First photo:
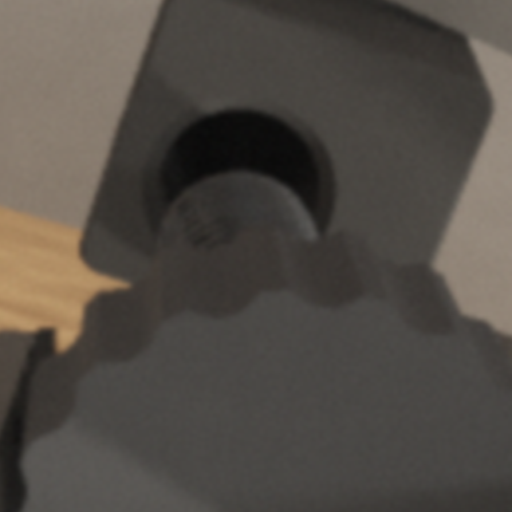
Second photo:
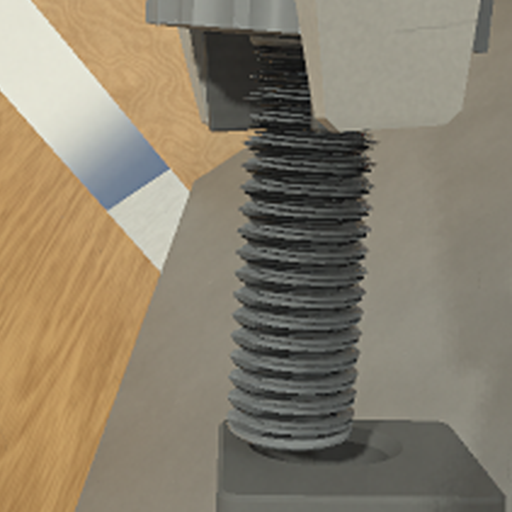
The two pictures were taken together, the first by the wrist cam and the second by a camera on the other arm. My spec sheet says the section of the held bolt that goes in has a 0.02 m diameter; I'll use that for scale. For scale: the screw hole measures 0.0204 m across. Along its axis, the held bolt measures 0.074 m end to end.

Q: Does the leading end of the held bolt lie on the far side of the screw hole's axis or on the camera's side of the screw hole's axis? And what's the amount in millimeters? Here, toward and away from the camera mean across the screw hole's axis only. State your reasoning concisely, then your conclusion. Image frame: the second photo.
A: The second photo: leading end at (289, 429), screw hole at (325, 443)
The first photo: leading end at (236, 244), screw hole at (239, 190)
Let g be the gap along the axis, d the offset away from the second photo's camera, and s the offset to the right in the second photo
s ≈ -5.6 mm
In the second photo it looks 1.9 mm out along the axis: 0.96 g + 0.26 d = 1.9
In the first photo it looks 0.2 mm across the axis (right is positive): -0.94 d + 0.34 s = 0.2
Solving: g = 2.6 mm, d = -2.2 mm
Answer: 2.2 mm to the camera's side
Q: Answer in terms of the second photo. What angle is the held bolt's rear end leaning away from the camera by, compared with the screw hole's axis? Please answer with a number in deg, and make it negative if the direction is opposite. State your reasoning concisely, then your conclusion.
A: If it were straight, the held bolt would be seen about 75° from end-on
It's seen about 71° from end-on
Its rear end leans 75 - 71 = 4° towards the camera, so its leading end points away from the camera
Answer: -4
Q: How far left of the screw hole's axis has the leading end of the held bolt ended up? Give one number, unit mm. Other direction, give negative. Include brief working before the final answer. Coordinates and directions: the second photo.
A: Leading end at (289, 429), screw hole at (325, 443)
Gap along the axis ≈ 2.6 mm
Pushed straight in, it lands at (289, 446)
Its miss has a component of 36.3 px left
Scale that way ≈ 6.43 px/mm
Offset = 36.3 / 6.43 = 5.6 mm
Answer: +5.6
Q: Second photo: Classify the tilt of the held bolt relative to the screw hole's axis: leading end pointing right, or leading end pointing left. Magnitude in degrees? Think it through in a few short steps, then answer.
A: Leading end at (289, 429)
30 mm back along its center line: (303, 237)
If it were straight, that would be at (297, 235)
The difference has a component of 6.9 px right
At about 6.73 px/mm, that's 6.9 / 6.73 = 1.0 mm
Its rear end leans asin(1.0 / 30) = 2° that way, so its leading end points left
Answer: 2° left
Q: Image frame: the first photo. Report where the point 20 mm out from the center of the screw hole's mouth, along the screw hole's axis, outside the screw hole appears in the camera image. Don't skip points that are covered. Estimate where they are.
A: (234, 248)
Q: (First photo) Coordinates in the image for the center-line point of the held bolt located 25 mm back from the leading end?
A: (249, 324)
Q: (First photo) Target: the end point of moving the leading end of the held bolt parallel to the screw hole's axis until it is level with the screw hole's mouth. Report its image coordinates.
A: (236, 236)
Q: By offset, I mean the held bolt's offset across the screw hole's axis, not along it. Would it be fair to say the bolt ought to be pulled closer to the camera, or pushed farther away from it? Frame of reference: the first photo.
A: pulled
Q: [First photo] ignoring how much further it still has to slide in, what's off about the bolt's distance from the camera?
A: it's too far
